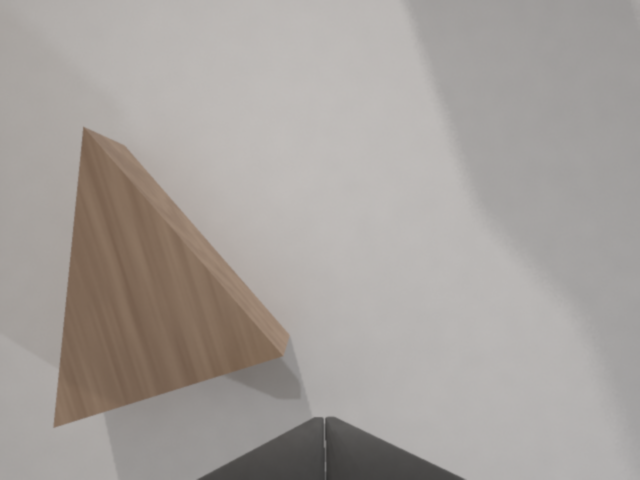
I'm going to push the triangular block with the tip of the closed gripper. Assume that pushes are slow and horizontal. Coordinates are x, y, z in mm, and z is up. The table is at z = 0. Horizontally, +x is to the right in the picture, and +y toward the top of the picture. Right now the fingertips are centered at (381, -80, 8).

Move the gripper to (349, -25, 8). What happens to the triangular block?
It slides, and turns counterclockwise by about 45° (seen from above).
